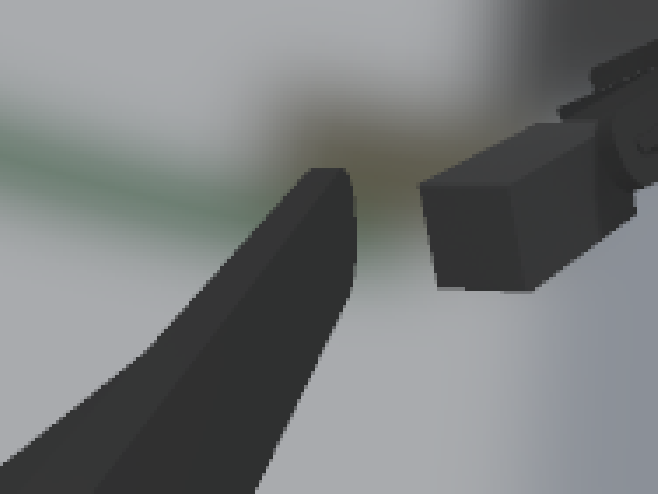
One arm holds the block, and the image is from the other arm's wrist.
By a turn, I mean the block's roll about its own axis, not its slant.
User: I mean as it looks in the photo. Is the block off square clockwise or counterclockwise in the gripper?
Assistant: Clockwise
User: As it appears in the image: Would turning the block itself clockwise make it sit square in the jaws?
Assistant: No
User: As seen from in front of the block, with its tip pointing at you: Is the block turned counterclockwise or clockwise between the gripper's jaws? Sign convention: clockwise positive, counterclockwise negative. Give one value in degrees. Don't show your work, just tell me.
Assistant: 17
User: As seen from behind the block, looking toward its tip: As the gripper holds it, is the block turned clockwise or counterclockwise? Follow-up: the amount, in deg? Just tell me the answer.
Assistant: 17 deg counterclockwise
